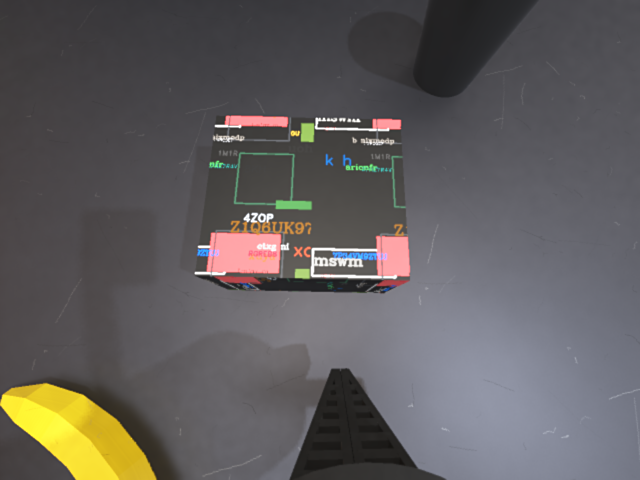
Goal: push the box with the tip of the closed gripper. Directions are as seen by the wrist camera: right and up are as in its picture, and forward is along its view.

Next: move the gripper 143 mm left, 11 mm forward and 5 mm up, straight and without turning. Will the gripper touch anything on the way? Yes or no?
No

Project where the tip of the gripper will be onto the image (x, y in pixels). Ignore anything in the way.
[47, 357]

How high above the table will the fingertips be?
26 mm
